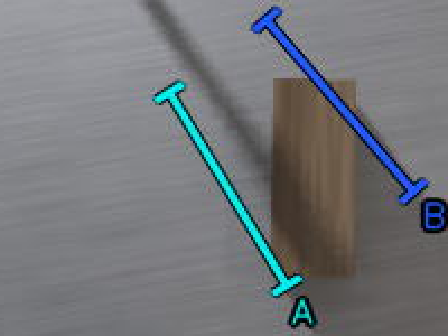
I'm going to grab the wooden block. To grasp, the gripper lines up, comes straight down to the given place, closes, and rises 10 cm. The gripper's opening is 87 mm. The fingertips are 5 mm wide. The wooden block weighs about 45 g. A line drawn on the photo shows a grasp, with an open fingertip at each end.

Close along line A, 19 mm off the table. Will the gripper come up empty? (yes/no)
yes
